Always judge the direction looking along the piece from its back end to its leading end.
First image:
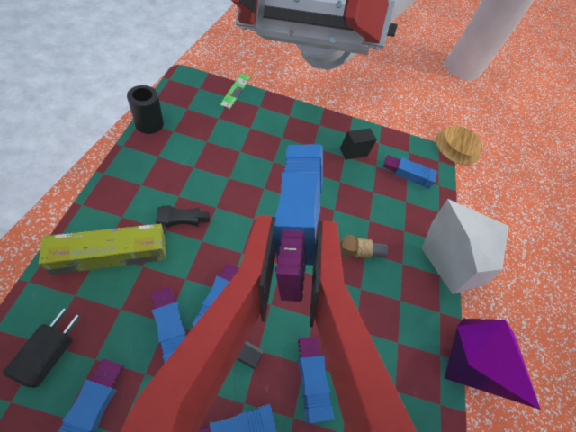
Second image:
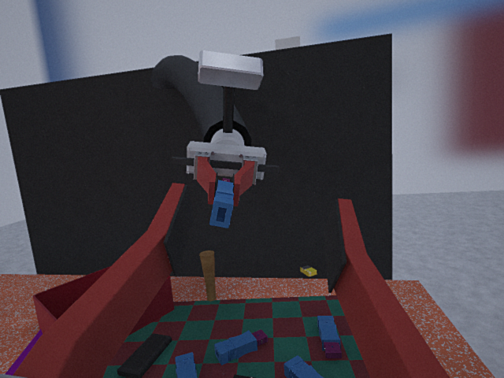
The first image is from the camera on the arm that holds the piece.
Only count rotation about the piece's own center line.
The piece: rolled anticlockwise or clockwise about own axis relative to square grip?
Anticlockwise
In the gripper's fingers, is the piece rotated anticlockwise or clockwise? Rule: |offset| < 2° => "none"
Anticlockwise
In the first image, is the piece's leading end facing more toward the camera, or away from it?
Away
